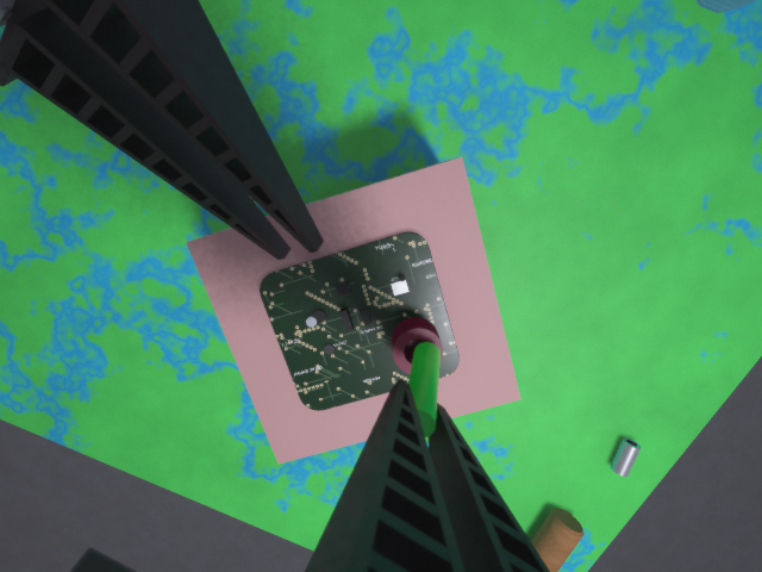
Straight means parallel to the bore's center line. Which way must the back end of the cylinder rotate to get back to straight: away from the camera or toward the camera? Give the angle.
Toward the camera, 4°
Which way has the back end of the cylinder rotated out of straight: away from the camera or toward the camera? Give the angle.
Away from the camera, 4°
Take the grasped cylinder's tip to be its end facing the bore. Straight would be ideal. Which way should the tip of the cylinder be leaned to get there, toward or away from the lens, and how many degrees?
Away from the lens, 4°
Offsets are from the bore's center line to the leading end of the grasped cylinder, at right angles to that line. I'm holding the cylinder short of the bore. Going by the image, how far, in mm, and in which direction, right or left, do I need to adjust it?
4 mm, left
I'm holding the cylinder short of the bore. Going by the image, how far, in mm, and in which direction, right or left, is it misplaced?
4 mm, right
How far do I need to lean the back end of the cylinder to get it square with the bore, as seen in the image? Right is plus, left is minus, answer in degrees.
11°
